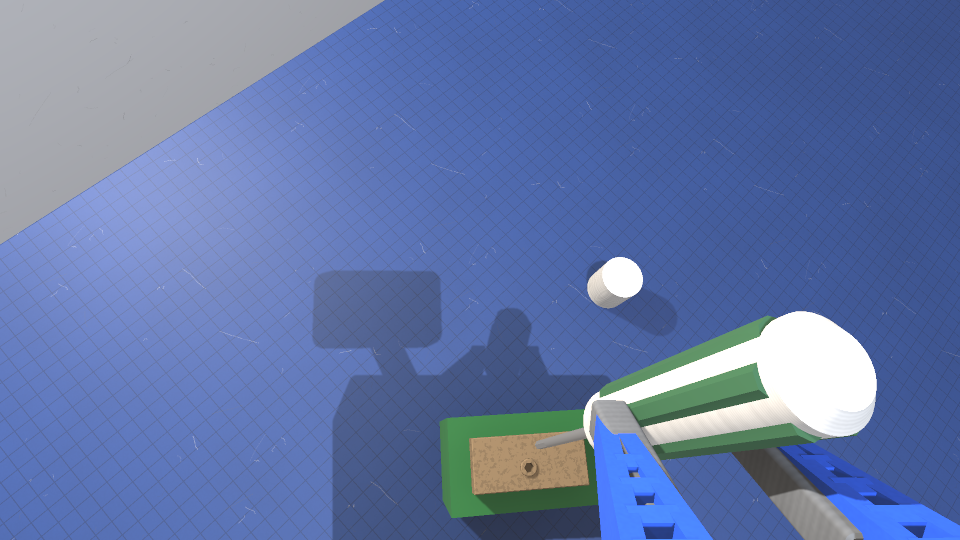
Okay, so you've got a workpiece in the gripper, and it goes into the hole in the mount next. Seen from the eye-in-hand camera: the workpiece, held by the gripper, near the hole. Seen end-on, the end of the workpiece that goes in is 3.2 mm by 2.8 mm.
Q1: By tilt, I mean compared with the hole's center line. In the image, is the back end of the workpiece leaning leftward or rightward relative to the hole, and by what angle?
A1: Rightward, 6°
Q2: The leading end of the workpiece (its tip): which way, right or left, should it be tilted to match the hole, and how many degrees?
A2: Right, 6°
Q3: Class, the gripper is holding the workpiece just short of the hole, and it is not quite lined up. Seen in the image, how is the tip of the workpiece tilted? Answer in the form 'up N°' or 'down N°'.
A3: down 6°
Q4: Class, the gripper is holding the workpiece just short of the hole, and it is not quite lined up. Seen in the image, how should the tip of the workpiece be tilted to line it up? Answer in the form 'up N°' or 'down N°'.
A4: up 6°
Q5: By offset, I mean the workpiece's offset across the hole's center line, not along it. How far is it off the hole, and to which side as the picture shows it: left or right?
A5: 0.9 mm to the left
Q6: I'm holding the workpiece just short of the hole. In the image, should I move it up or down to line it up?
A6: down
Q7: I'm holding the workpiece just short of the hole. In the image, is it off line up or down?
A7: up
